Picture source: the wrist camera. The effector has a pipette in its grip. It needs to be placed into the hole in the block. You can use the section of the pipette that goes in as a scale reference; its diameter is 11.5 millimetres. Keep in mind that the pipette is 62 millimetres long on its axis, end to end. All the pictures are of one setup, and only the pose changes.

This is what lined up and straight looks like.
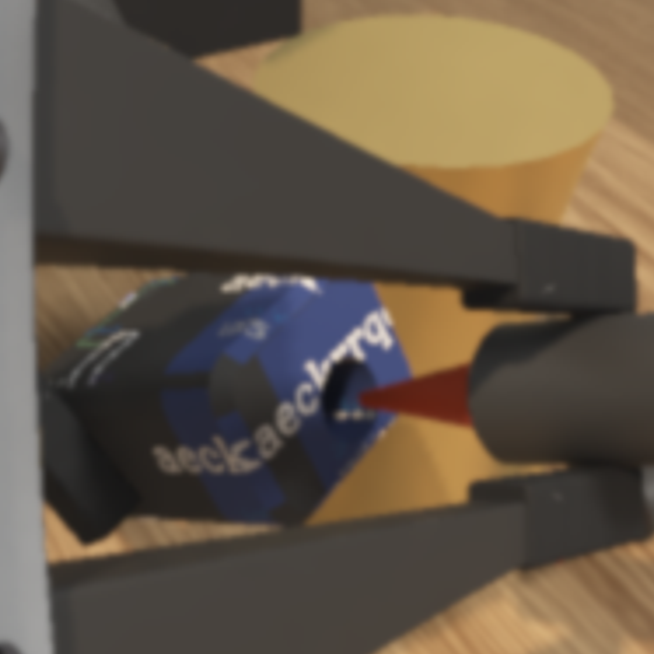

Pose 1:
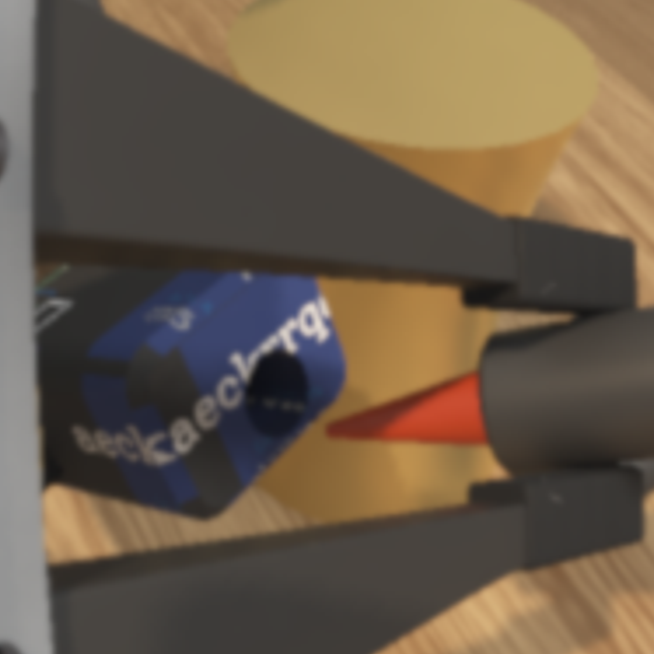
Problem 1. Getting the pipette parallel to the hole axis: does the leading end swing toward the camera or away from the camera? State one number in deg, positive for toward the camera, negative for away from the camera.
-16
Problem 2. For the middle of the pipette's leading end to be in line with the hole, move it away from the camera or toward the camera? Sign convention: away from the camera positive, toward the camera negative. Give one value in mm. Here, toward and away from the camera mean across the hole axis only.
0.3
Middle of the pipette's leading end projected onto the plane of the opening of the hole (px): (272, 422)
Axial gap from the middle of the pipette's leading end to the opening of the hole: 11.5 mm

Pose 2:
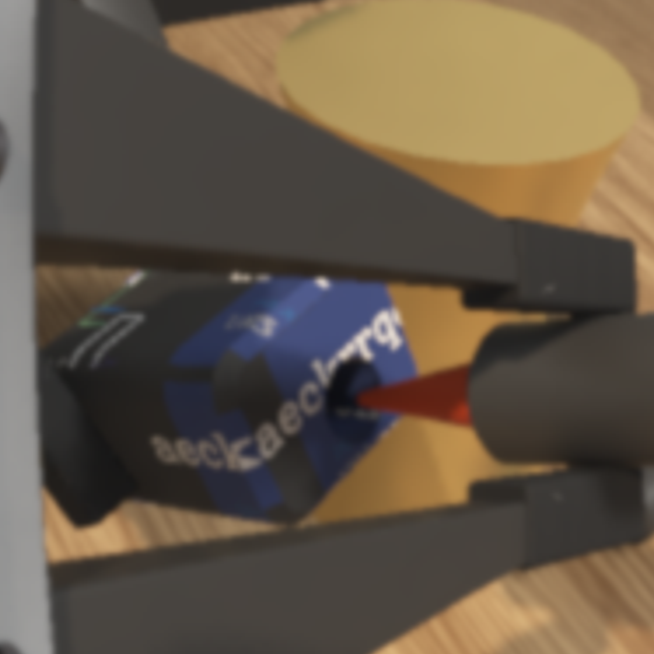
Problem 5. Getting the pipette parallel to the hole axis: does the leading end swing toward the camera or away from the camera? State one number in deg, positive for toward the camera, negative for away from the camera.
0
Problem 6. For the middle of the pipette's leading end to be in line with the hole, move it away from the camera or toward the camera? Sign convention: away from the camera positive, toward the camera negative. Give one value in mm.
-1.6
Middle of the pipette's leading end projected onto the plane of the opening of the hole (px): (361, 399)
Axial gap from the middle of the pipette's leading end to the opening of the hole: 0.2 mm

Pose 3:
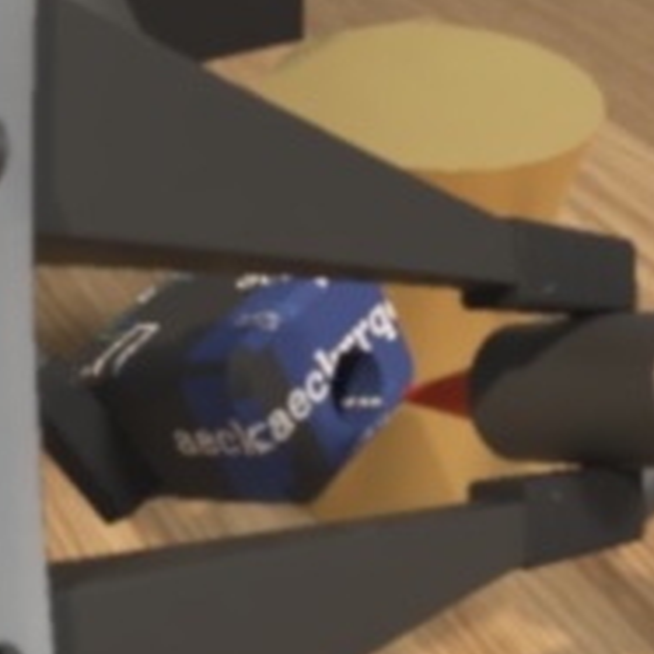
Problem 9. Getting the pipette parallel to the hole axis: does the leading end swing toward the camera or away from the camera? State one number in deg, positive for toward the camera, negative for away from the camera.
15
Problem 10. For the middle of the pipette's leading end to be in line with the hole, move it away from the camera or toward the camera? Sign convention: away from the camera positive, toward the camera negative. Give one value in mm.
0.4
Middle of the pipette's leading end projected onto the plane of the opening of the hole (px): (356, 397)
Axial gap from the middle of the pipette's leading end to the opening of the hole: 10.8 mm

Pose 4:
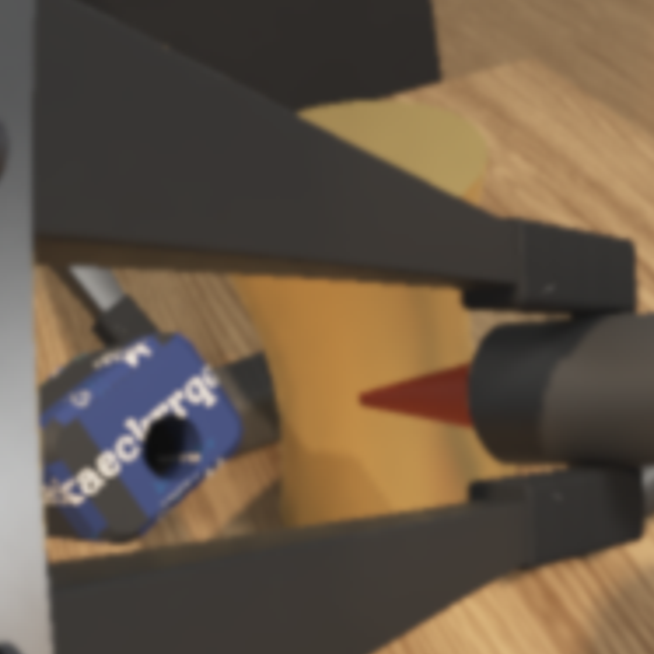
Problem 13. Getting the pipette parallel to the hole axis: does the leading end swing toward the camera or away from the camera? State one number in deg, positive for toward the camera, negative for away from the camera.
-14
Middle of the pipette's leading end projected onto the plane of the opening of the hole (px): (170, 421)
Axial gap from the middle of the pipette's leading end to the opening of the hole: 66.6 mm

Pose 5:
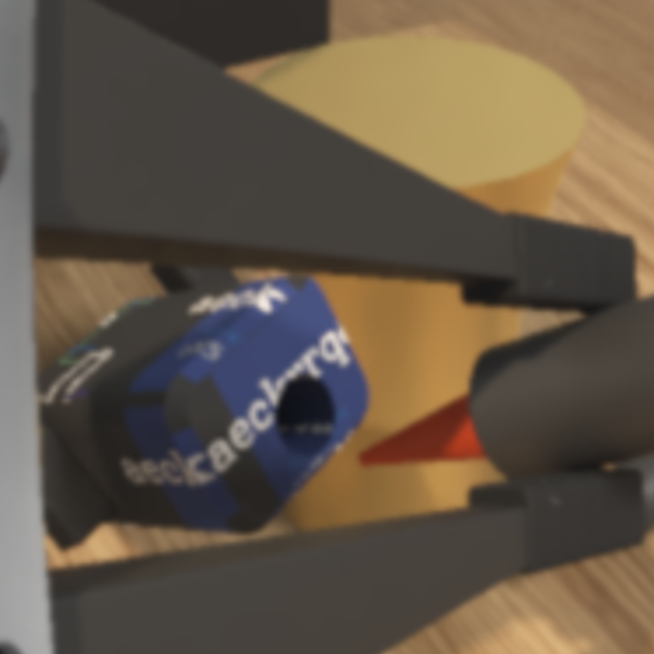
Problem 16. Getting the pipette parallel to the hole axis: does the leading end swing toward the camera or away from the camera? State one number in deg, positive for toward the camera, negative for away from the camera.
-5
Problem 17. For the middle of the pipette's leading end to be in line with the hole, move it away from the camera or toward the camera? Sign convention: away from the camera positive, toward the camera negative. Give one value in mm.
4.5
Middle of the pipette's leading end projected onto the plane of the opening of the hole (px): (286, 458)
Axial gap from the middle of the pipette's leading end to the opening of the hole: 16.9 mm

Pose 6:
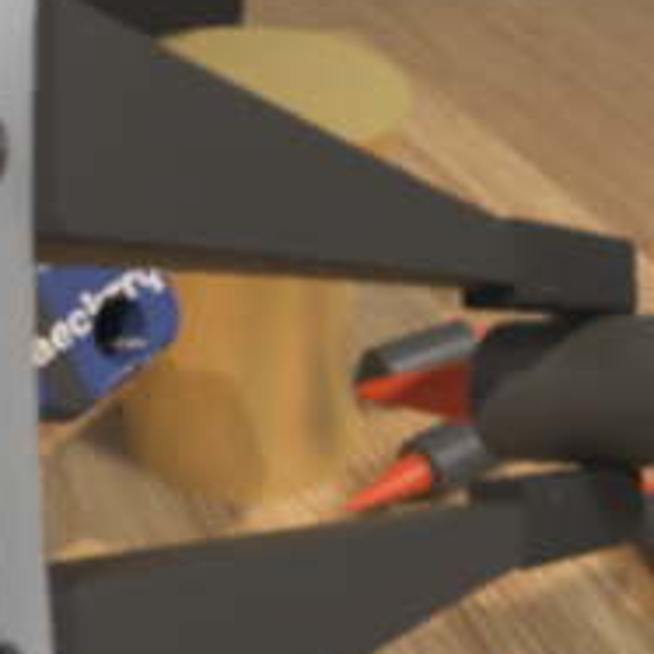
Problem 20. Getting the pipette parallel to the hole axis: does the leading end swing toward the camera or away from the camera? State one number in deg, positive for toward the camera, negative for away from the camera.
2
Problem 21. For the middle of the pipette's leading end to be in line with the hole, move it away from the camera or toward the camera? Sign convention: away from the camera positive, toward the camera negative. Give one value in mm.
5.0
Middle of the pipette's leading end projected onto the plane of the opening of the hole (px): (100, 389)
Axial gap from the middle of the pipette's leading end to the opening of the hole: 63.9 mm

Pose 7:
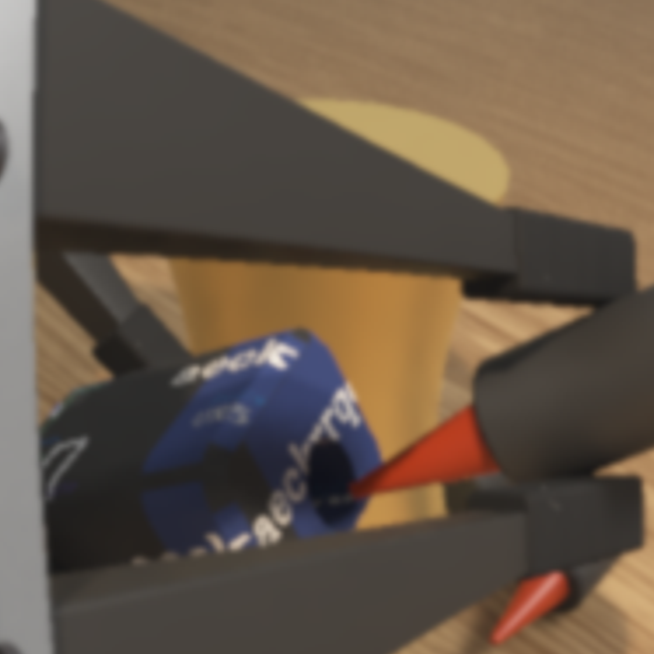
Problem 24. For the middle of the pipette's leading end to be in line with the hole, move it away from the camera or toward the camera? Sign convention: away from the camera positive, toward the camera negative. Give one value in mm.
-4.2
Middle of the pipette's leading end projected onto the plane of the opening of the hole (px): (349, 492)
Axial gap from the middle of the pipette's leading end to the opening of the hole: 0.8 mm
